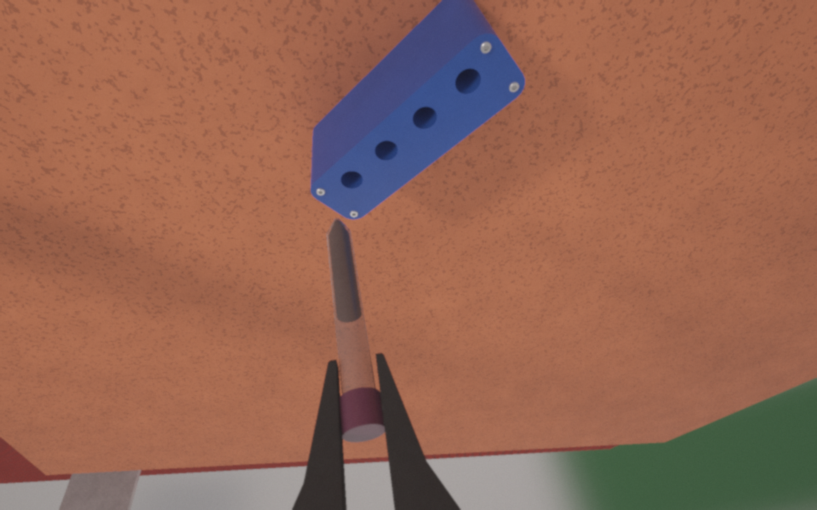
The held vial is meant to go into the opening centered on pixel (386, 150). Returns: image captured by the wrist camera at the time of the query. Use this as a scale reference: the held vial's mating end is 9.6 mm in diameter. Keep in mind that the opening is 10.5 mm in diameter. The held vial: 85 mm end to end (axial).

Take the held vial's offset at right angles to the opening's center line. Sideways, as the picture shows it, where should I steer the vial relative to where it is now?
Further right
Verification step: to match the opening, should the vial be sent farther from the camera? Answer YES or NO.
NO
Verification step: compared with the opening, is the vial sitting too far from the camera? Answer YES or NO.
YES
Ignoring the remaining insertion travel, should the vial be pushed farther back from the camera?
No.
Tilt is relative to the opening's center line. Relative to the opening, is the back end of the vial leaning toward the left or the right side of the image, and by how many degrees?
Toward the right side, 4 degrees
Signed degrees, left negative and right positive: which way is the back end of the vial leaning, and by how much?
+4°
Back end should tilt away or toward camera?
away
